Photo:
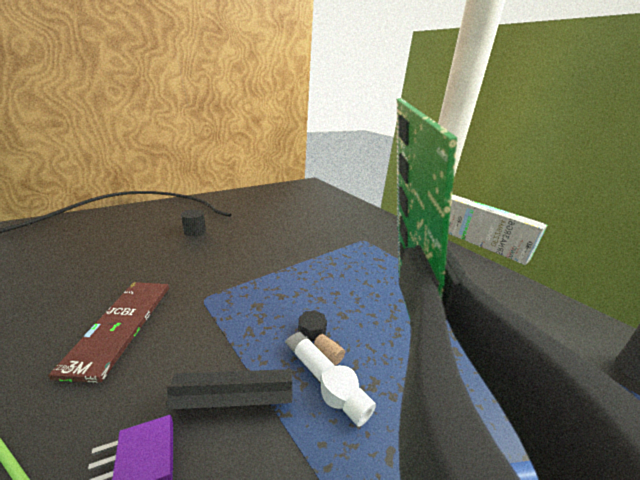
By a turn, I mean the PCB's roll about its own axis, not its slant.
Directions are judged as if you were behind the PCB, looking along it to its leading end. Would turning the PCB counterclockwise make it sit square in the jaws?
No
